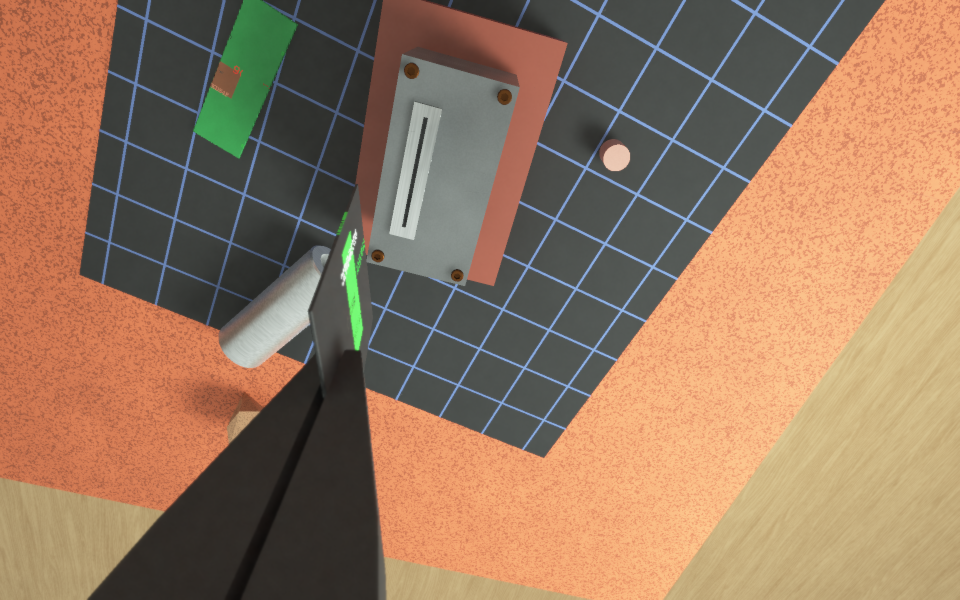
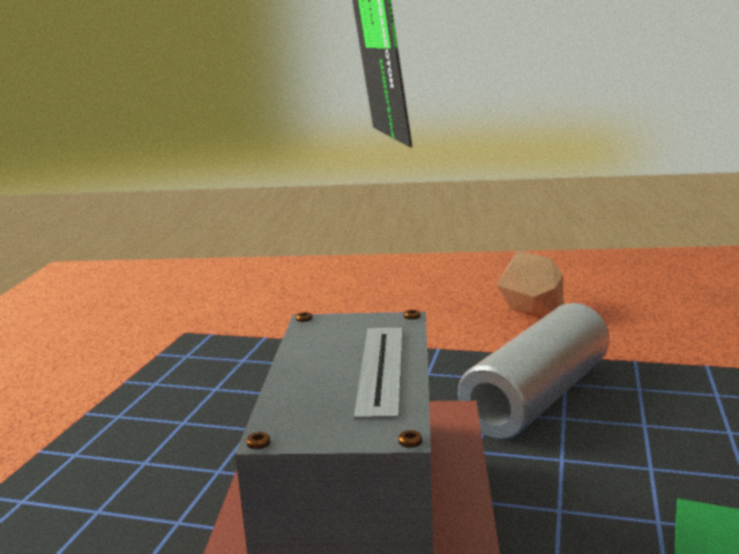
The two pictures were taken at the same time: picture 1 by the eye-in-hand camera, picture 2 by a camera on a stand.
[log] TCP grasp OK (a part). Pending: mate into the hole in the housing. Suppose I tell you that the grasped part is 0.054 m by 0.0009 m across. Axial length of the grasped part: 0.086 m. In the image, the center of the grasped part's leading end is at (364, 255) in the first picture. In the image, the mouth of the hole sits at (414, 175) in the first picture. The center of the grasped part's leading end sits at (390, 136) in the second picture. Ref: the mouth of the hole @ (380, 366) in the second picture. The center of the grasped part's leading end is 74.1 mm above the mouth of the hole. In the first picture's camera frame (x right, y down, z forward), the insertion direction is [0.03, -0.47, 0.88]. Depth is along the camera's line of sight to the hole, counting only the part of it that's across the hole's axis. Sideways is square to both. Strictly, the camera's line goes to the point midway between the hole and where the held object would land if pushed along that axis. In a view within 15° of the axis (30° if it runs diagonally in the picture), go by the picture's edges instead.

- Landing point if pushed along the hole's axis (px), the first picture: (397, 194)
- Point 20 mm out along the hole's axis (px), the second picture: (378, 310)
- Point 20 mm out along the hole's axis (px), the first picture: (407, 187)
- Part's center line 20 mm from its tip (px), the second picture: (380, 72)
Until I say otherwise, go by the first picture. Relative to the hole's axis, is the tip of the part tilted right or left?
Left
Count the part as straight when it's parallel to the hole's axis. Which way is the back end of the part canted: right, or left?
It's canted right.
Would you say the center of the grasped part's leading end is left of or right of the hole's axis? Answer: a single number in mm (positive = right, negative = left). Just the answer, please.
-2.5
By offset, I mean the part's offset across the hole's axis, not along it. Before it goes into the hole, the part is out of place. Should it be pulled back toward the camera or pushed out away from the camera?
Pulled back
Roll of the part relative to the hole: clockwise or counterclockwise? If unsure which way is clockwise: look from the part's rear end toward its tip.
Counterclockwise
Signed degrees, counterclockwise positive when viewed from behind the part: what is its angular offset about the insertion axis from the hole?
+14
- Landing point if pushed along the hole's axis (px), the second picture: (399, 351)
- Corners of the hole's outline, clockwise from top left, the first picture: (423, 117), (427, 118), (405, 227), (401, 226)
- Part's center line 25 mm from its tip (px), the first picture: (357, 287)
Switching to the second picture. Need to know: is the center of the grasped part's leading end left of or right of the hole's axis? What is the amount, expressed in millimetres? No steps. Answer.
6.4 mm right
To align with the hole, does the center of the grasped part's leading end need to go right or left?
Left
